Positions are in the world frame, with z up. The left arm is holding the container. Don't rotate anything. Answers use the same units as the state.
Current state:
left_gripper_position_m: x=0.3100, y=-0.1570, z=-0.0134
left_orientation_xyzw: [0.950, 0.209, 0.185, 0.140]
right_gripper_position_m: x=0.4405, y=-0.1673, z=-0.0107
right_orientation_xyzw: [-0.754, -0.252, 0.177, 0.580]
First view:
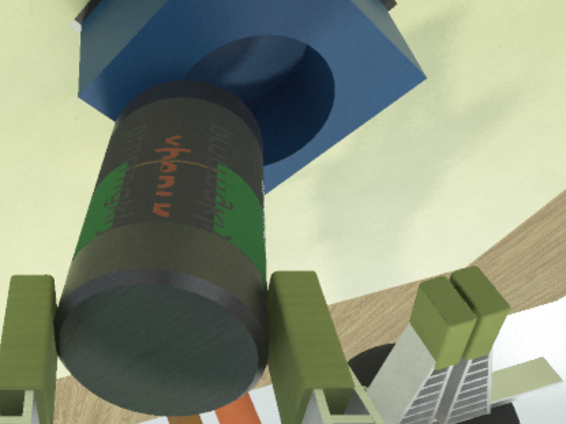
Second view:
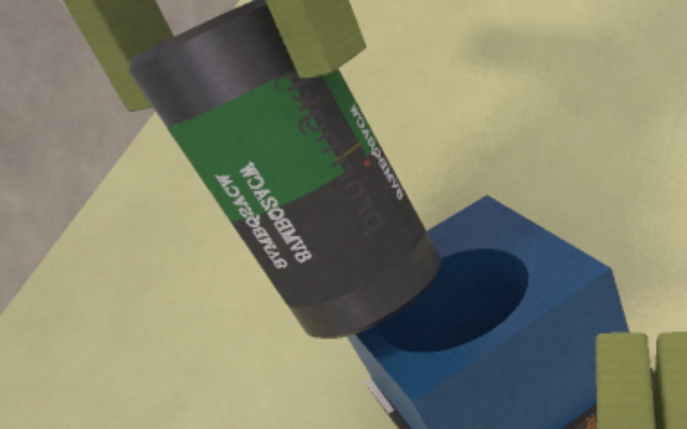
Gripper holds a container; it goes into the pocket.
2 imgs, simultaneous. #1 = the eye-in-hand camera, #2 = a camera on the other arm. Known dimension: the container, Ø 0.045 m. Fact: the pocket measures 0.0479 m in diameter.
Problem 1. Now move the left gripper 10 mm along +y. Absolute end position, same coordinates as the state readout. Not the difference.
x=0.3100, y=-0.1470, z=-0.0134
